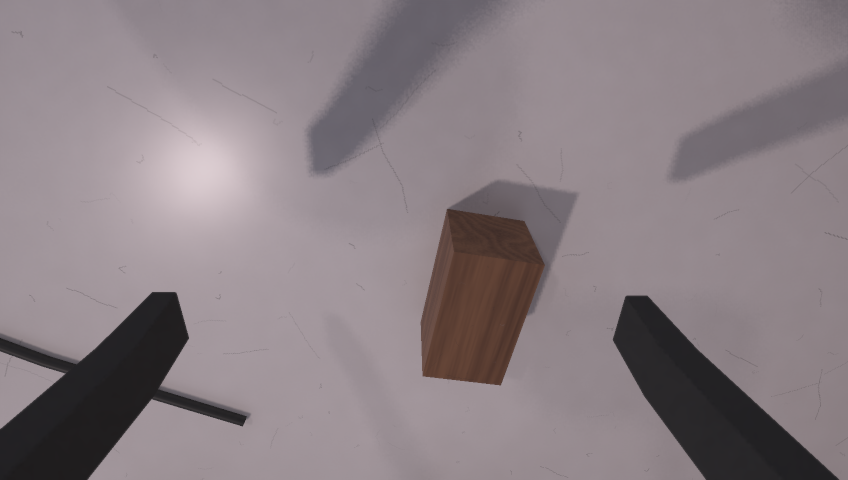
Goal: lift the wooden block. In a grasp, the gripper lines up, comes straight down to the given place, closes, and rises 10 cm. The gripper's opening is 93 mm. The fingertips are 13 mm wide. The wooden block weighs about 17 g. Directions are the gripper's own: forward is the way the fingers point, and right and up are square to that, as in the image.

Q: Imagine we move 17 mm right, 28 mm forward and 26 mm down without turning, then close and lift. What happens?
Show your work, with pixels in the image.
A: Open fingertips: (301, 327) and (617, 329)
Their height above the table: 22 mm
Way in: clear.
The fingers overlap it by 4 mm from their tips.
Width at the pads: 26 mm
Once gripped, the pads press on it about 5° from head-on.
Weight: about 17 g
Center of mass: (474, 297), 5 mm horizontally from the middle of where it's gripped
The pads can hold that.
Answer: It's held firmly, and lifts cleanly.
